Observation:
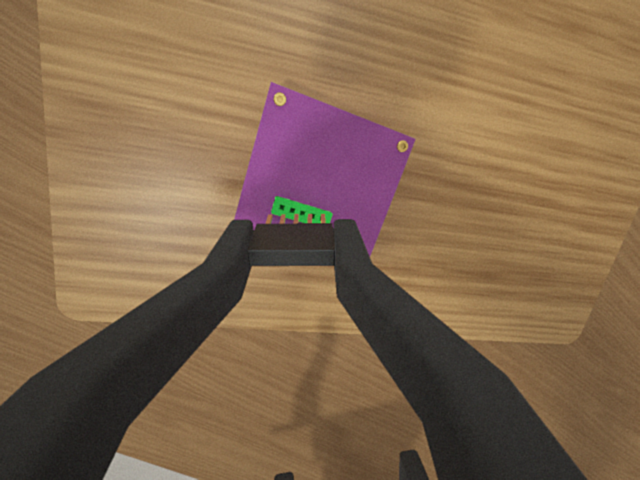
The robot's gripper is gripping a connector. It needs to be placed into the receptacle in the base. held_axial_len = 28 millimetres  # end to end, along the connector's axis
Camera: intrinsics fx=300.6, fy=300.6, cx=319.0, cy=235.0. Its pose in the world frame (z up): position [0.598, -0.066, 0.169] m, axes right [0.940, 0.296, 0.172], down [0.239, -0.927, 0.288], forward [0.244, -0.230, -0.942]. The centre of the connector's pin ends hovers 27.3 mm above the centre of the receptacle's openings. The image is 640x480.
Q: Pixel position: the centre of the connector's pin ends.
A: (296, 216)

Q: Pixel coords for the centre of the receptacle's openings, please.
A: (302, 213)

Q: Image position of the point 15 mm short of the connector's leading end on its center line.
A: (294, 236)

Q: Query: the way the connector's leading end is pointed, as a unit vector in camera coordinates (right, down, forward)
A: [-0.01, -0.51, 0.86]

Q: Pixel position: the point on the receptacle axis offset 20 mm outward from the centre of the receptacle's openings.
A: (308, 223)

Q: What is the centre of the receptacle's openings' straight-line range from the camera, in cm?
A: 14.5 cm

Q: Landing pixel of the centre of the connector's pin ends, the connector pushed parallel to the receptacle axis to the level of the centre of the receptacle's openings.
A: (290, 202)

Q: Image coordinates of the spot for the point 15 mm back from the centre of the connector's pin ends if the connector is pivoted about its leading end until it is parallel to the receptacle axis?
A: (301, 226)

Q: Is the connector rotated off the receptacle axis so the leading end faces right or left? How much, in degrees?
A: 9° right

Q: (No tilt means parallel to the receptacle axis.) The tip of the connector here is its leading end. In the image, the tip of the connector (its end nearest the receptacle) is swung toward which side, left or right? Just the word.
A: right

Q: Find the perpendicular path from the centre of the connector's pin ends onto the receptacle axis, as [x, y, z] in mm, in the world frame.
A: [6.8, -3.5, 0.0]

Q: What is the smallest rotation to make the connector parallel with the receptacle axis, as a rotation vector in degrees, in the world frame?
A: [-16, 5, 0]

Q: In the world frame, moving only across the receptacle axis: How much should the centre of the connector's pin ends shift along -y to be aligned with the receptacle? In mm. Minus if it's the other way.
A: +3

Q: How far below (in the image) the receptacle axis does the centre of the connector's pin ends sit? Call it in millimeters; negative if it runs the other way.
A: -5

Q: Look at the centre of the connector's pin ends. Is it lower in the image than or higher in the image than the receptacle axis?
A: Higher

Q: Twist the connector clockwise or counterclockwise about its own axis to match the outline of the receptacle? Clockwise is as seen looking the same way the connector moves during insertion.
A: Clockwise

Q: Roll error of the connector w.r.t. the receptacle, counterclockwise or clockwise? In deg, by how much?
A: 20° counterclockwise

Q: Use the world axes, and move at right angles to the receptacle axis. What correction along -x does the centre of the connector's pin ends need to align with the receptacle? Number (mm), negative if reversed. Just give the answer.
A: -7

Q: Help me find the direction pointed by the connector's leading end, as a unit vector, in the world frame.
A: [0.08, 0.28, -0.96]

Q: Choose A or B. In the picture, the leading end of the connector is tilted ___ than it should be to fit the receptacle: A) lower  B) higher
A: B
